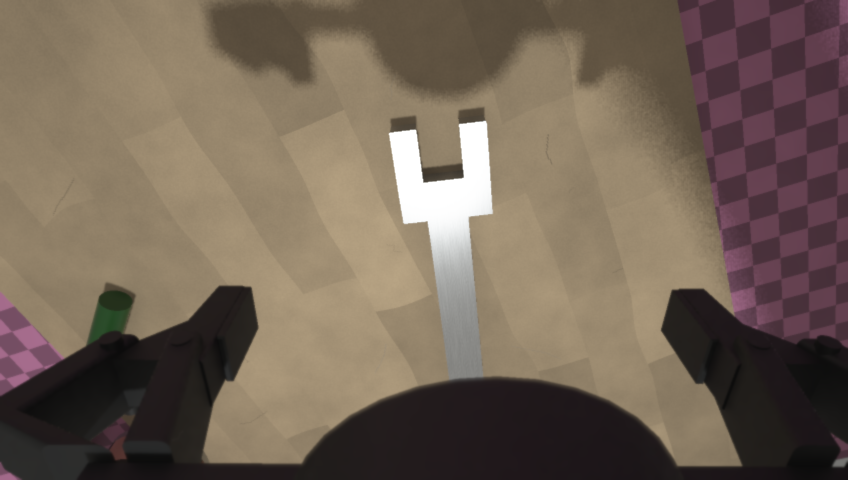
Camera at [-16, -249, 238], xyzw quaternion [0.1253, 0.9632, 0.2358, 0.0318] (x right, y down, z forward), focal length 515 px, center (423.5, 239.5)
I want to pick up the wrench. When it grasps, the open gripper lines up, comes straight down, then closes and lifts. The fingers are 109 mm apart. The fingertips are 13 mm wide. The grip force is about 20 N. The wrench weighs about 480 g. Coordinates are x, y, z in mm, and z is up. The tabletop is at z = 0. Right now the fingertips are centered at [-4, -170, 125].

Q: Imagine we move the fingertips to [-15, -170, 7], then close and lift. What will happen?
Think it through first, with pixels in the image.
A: Open fingertips: [350, 156] and [583, 158]
Their height above the table: 7 mm
Way in: clear.
The fingers overlap it by 5 mm from their tips.
Width at the pads: 43 mm
Once gripped, the pads press on it about 5° from head-on.
Weight: about 480 g
Center of mass: [459, 315], 92 mm horizontally from the middle of where it's gripped
That's more twist than the pads can resist.
Answer: It swings in the fingers, since they grip too far from its center of mass.

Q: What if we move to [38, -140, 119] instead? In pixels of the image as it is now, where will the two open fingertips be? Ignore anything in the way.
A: [174, 402] and [522, 404]

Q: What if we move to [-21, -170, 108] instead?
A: [324, 261] and [698, 263]

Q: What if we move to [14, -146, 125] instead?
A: [230, 388] and [604, 390]

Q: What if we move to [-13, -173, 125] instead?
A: [282, 291] and [698, 294]

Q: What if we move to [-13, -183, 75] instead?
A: [306, 185] and [627, 187]

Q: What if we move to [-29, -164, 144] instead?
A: [339, 352] and [804, 355]

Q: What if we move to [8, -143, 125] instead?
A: [254, 389] and [627, 392]
